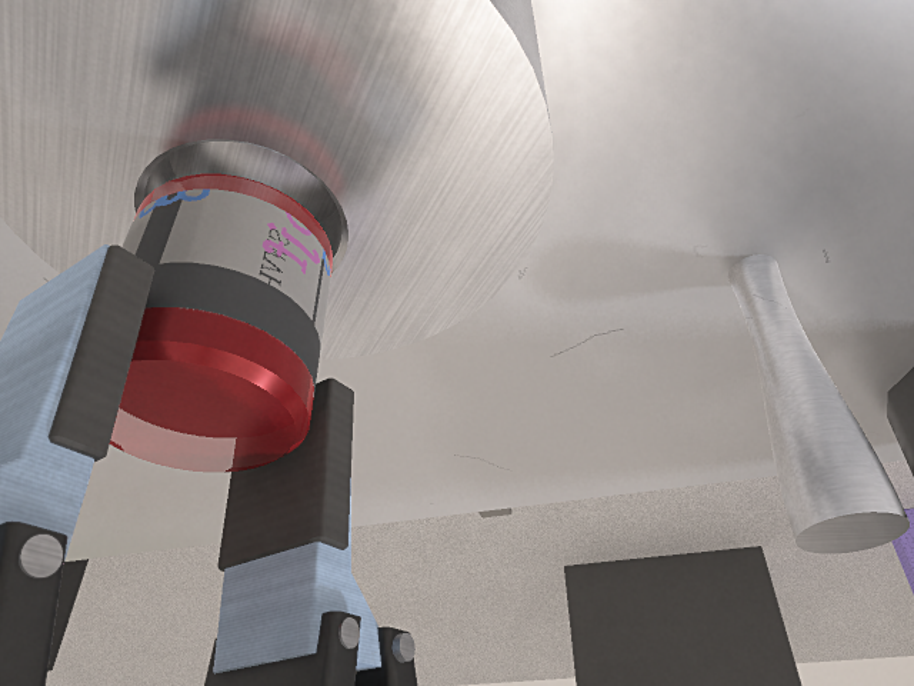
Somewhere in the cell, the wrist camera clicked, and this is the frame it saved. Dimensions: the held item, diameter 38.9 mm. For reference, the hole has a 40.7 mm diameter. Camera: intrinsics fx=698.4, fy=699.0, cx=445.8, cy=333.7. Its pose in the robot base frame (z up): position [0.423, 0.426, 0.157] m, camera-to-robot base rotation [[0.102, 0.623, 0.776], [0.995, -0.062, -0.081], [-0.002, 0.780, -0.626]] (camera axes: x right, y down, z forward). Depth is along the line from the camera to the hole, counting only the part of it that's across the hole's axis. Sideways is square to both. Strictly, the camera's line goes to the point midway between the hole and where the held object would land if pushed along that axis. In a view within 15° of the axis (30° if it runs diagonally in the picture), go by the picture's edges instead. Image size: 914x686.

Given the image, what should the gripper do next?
Move the held item 0.8 mm away from the camera. Then slide it straight in.
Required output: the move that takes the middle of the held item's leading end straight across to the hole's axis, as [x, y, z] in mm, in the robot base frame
[0.8, -0.1, 0.0]
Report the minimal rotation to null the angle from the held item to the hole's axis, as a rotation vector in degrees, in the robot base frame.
[0, 0, 0]
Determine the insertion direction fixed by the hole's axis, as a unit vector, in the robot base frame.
[0.00, 0.00, -1.00]
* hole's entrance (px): (244, 226)
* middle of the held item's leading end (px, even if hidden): (237, 244)
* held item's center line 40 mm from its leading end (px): (192, 410)
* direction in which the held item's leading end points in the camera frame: [0.00, -0.78, 0.63]
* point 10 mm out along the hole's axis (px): (235, 261)
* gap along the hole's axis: 6.1 mm
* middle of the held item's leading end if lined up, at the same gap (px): (238, 247)
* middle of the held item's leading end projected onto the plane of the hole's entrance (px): (243, 224)
